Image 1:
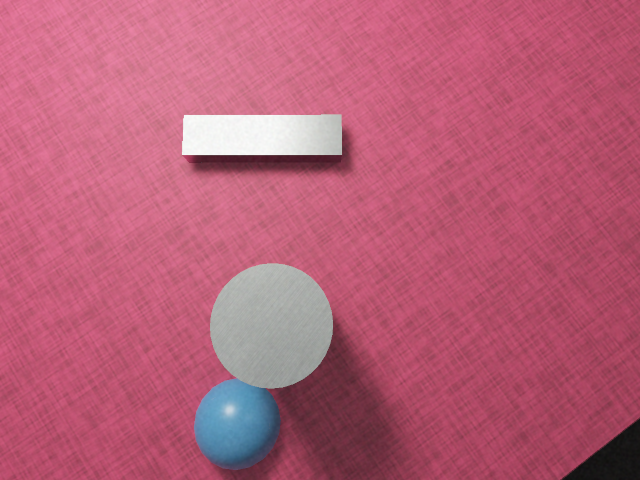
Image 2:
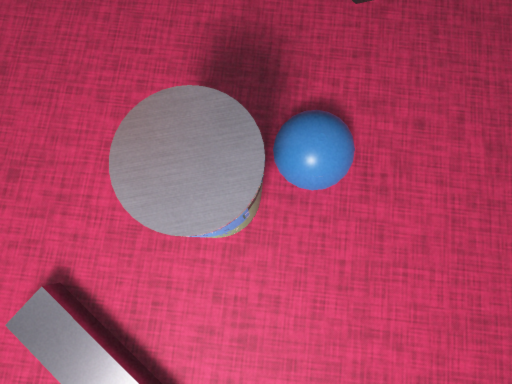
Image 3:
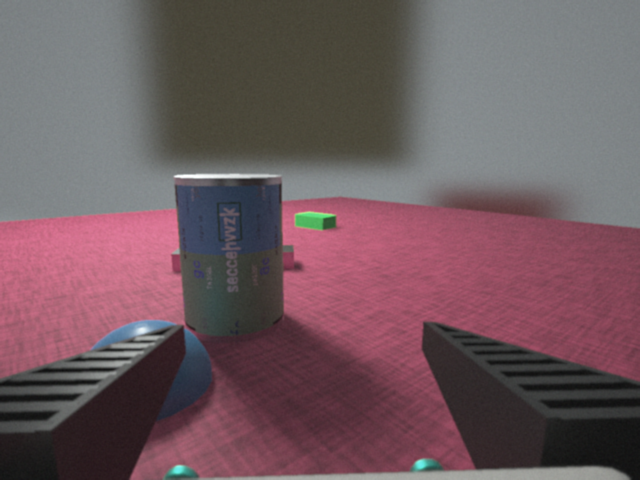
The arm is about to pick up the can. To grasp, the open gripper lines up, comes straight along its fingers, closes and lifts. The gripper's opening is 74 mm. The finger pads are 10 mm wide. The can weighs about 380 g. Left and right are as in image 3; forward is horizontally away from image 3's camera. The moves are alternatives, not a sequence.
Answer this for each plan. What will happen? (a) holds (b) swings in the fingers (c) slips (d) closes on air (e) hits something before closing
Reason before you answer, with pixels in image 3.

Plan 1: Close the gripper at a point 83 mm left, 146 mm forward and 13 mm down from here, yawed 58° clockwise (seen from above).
Open fingertips: (181, 248) and (213, 271)
Their height above the table: 53 mm
Way in: clear.
The fingers overlap it by 9 mm from their tips.
They meet a corner or a slope.
That's too steep for friction to hold.
Answer: c

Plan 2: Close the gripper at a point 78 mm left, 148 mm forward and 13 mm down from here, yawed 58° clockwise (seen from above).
Open fingertips: (188, 247) and (222, 269)
Their height above the table: 54 mm
Way in: clear.
The fingers overlap it by 15 mm from their tips.
They meet a corner or a slope.
That's too steep for friction to hold.
Answer: c
